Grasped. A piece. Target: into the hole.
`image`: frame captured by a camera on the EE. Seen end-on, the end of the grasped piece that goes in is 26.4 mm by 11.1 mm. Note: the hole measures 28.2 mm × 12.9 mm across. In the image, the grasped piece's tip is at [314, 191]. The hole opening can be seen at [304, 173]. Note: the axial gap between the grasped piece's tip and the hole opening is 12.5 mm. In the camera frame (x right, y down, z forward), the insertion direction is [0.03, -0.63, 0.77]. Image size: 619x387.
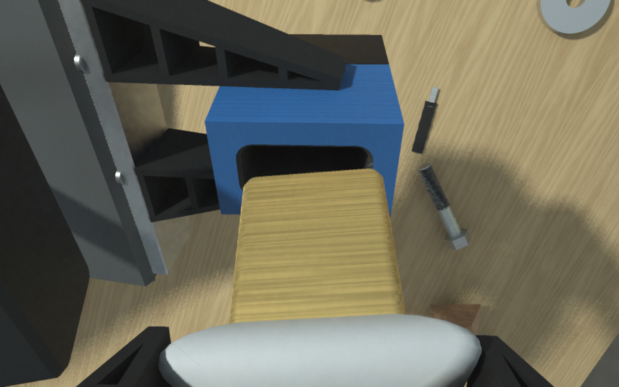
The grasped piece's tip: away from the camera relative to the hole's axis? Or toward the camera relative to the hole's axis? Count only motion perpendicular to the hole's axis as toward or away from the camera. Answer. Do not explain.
Toward

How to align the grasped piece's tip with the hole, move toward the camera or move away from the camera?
Away

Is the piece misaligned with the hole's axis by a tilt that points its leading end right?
No

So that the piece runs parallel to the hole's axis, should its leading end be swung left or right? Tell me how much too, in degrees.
3.3° right

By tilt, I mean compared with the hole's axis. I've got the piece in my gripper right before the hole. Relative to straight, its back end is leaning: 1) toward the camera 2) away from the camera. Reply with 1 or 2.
2

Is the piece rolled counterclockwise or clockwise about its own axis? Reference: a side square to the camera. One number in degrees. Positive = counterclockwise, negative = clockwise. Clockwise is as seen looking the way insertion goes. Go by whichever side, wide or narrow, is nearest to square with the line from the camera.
3.7

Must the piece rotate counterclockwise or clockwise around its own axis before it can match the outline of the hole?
Clockwise

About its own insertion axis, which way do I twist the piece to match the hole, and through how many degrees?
Clockwise, through 4.9 degrees.

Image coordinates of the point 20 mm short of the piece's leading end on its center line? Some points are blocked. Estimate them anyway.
[316, 282]

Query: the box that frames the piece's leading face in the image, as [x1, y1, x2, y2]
[245, 167, 379, 212]

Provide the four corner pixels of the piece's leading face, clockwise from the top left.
[245, 177], [379, 167], [378, 203], [255, 212]

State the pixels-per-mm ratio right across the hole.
4.5

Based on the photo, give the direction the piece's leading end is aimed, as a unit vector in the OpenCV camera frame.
[-0.02, -0.76, 0.65]

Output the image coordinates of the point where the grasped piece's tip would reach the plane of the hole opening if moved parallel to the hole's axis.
[315, 154]

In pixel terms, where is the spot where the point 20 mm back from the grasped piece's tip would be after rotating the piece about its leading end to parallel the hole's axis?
[310, 269]

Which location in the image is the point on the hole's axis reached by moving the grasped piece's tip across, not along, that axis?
[301, 210]
